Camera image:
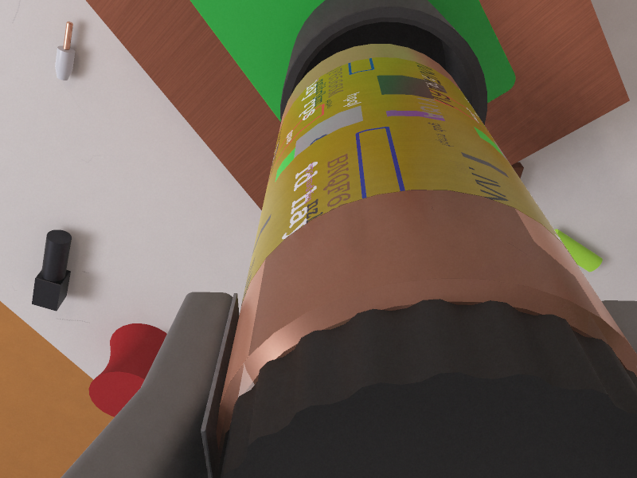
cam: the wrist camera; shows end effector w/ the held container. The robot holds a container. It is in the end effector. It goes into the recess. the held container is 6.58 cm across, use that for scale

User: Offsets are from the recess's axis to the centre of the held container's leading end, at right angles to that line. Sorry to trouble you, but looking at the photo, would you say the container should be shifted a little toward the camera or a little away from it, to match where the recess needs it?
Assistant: away
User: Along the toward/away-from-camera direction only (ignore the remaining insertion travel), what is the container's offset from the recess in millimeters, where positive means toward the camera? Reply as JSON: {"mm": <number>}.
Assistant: {"mm": 5}
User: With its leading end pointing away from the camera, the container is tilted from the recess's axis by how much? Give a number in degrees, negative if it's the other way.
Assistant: 0.0
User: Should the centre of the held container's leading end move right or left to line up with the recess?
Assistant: Right
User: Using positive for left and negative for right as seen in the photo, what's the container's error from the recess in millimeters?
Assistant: +5 mm
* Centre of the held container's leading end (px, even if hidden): [373, 139]
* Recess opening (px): [382, 117]
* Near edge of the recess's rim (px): [364, 26]
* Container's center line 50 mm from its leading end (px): [386, 208]
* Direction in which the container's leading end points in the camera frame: [0.02, -0.53, 0.85]
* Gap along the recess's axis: 33 mm
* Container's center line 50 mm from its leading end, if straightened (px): [386, 208]
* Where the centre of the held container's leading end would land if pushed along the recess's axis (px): [368, 108]
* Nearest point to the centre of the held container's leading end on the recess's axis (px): [390, 149]
